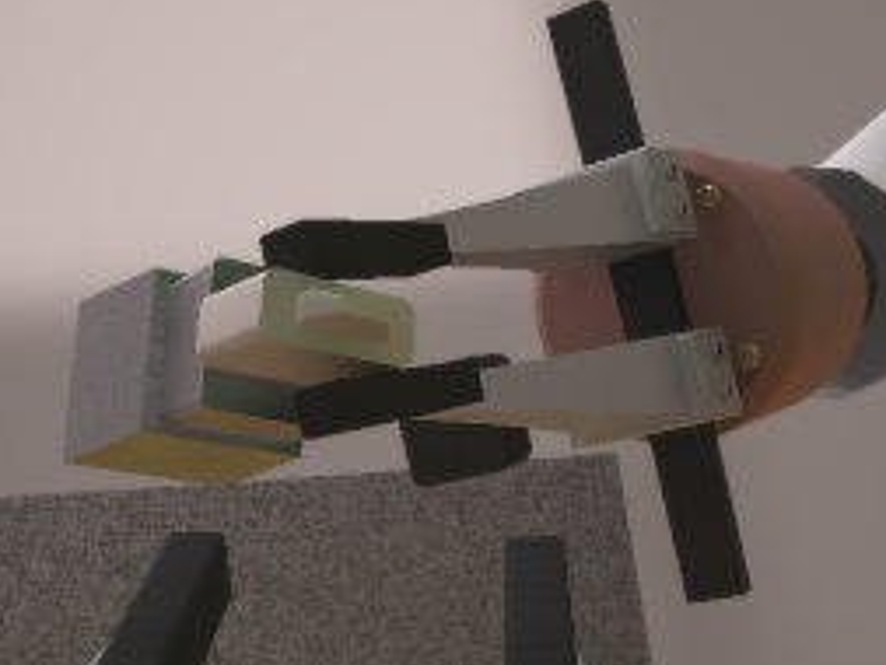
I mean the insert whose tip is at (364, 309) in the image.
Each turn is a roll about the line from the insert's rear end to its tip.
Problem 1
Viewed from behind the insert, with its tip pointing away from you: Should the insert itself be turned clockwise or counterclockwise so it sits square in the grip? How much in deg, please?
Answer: Clockwise, 19 degrees
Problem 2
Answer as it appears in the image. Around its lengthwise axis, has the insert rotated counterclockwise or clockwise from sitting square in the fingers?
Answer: Clockwise
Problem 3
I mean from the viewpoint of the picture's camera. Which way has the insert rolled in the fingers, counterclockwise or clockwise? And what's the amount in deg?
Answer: Clockwise, 19 degrees
